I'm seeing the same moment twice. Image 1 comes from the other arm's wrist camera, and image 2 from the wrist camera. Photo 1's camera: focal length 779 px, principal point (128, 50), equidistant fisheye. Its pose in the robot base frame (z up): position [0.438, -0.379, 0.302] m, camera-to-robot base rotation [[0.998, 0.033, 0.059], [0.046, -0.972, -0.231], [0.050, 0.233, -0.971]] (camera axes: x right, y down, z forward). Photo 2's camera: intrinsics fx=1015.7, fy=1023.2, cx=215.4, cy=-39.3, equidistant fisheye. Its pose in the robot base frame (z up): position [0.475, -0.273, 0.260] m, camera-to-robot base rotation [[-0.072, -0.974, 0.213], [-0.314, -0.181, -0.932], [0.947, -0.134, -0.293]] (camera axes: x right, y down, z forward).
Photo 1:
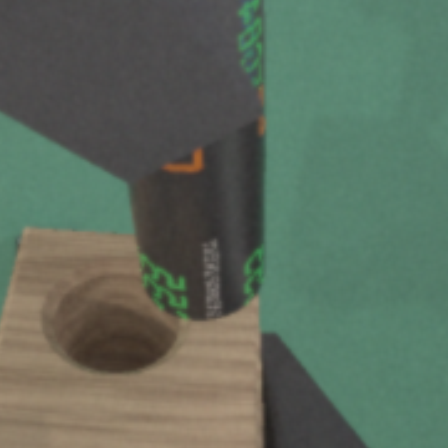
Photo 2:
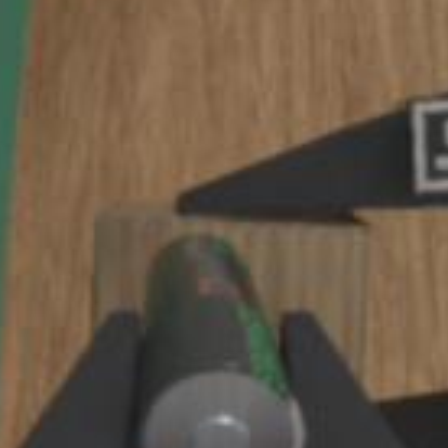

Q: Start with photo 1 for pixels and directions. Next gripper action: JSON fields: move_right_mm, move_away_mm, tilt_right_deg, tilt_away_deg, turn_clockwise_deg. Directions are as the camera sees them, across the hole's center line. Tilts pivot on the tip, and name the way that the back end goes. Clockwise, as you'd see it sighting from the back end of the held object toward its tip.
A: {"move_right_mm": -13.2, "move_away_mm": 0.6, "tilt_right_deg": 6, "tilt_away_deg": 2, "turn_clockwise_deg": 0}

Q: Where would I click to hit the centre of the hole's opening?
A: (116, 314)

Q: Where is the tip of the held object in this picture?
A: (203, 273)

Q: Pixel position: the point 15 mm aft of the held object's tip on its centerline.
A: (198, 203)

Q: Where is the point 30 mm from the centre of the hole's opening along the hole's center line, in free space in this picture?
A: (111, 175)

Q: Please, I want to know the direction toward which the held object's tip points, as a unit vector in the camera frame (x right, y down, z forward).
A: [0.11, 0.82, 0.56]

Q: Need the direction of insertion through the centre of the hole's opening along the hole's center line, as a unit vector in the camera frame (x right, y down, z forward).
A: [0.01, 0.84, 0.54]

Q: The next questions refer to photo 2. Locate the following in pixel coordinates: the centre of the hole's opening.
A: (195, 345)

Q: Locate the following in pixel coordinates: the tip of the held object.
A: (198, 285)

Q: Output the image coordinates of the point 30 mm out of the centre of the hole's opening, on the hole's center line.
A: (194, 388)

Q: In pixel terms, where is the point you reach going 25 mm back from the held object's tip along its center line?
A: (204, 330)

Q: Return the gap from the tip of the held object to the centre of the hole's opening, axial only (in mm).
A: 11.2

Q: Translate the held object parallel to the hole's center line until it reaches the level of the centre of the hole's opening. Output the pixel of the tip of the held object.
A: (198, 274)

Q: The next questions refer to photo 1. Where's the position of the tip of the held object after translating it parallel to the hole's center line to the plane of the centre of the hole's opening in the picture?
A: (199, 318)

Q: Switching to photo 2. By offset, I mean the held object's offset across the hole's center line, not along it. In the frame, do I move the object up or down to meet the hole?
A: down

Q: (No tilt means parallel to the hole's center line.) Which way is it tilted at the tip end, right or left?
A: left
